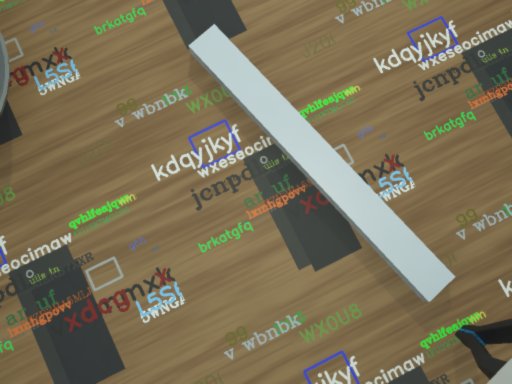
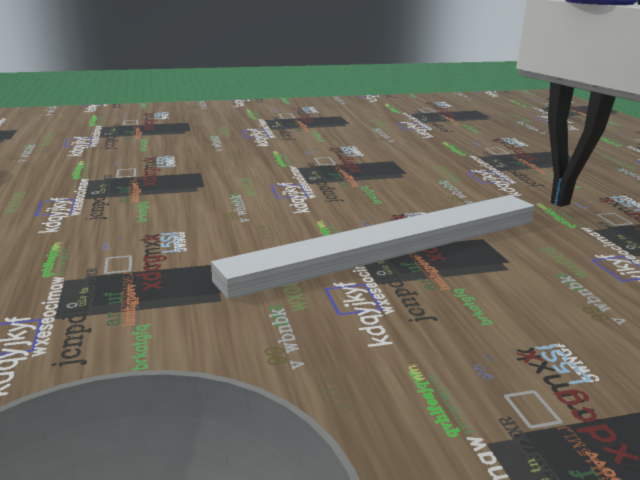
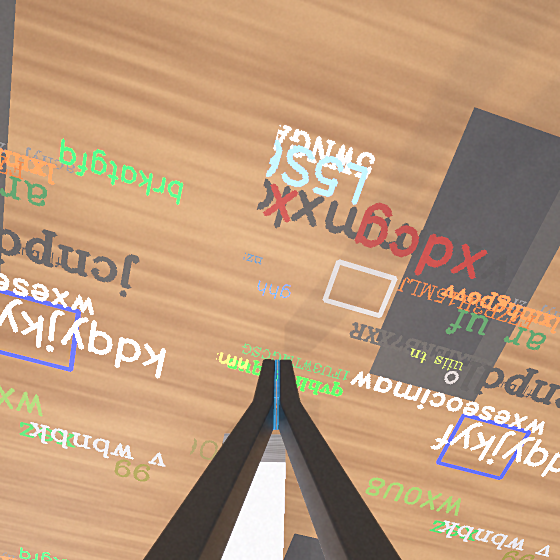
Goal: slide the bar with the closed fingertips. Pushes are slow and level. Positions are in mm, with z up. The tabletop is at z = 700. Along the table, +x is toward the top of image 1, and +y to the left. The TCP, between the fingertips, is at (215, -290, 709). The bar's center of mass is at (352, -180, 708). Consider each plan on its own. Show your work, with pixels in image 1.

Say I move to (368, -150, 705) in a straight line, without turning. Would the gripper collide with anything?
Path of the gripper's tip: (465, 335) to (278, 140)
Height above the table: 9 mm to 5 mm
After 31 mm, a finger hits the bar at (429, 302).
Answer: Yes

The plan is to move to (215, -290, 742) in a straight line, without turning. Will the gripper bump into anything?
Path of the gripper's tip: (465, 335) to (485, 341)
Height above the table: 9 mm to 42 mm
Nothing is in the way.
Answer: No.

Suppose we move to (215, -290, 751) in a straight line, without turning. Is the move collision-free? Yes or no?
Path of the gripper's tip: (465, 335) to (491, 342)
Height above the table: 9 mm to 51 mm
Nothing is in the way.
Answer: Yes
